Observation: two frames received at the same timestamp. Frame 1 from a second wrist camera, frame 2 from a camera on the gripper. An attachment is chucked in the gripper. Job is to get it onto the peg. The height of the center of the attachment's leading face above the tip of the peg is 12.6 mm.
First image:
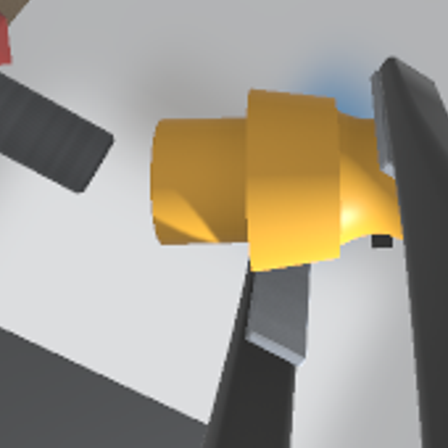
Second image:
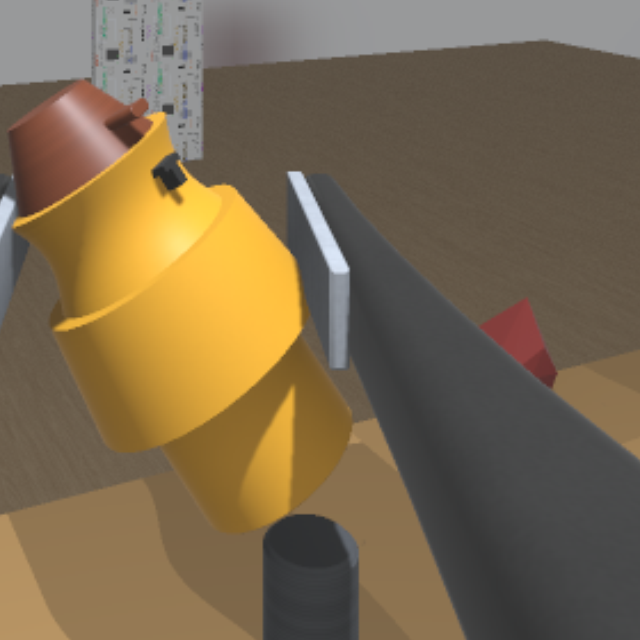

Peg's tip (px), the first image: (99, 166)
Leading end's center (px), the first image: (161, 181)
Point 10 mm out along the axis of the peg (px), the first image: (141, 188)
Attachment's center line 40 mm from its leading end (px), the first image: (351, 176)
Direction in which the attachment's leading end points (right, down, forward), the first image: [-1.00, 0.02, -0.05]
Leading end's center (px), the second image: (279, 462)
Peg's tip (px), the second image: (310, 539)
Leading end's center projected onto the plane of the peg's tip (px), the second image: (279, 546)
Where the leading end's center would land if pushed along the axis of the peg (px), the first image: (108, 152)
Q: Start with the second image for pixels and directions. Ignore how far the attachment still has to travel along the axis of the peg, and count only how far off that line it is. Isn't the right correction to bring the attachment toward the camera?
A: No
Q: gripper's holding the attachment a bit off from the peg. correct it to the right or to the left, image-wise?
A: to the right
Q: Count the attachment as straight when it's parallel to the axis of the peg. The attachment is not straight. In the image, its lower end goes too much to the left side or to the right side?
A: right
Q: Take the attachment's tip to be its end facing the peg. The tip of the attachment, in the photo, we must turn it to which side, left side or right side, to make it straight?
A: left
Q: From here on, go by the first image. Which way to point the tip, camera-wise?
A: Toward the camera.
